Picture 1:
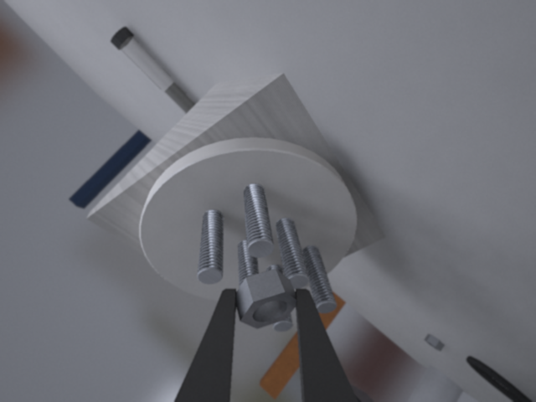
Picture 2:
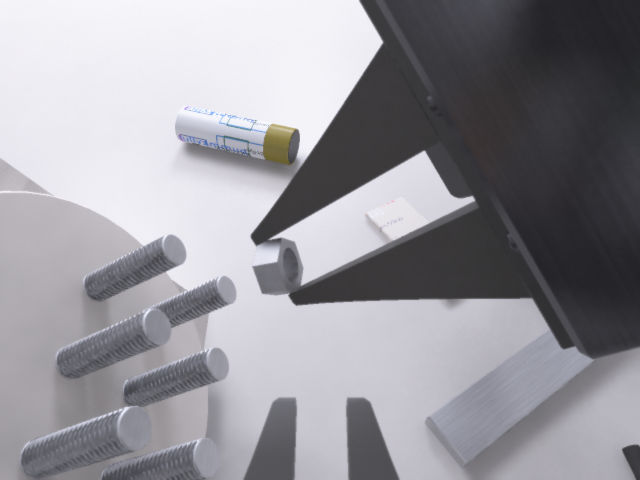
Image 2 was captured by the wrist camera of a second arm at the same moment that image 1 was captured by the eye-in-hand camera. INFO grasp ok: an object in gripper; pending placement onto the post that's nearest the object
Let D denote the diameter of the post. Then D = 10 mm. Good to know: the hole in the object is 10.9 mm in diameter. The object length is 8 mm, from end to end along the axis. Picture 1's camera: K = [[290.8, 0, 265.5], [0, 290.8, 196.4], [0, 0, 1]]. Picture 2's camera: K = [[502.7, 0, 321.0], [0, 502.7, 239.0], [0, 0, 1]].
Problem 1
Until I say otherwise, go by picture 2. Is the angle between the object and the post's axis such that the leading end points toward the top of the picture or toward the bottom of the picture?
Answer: Up

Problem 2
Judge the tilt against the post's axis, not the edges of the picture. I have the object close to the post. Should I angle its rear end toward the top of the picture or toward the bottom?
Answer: Top

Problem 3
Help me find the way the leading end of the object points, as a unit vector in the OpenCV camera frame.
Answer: [-0.92, 0.17, 0.36]

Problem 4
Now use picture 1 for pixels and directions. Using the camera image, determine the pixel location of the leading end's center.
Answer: (262,287)

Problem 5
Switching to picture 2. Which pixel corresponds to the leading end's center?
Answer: (266,269)

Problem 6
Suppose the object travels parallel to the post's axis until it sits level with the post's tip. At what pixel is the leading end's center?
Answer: (226,286)

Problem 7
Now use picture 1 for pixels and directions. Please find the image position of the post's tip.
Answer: (260,249)

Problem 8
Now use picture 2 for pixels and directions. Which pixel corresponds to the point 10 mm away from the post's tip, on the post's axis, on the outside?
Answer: (252,278)

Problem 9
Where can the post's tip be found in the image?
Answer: (227,289)

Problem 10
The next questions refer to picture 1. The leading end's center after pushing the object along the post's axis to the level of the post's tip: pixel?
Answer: (258,249)

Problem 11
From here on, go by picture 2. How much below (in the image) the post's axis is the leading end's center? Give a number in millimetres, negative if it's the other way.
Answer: -1.0

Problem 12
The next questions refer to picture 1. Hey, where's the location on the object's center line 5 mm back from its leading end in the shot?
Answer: (266,301)

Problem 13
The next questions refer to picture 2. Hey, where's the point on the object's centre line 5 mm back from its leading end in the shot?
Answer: (280,266)

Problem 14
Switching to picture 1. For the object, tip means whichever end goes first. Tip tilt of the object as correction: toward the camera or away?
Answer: As correction, the tip should be tilted 2° away from the camera.

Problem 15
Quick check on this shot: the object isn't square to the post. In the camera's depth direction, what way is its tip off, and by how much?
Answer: Toward the camera, 2°
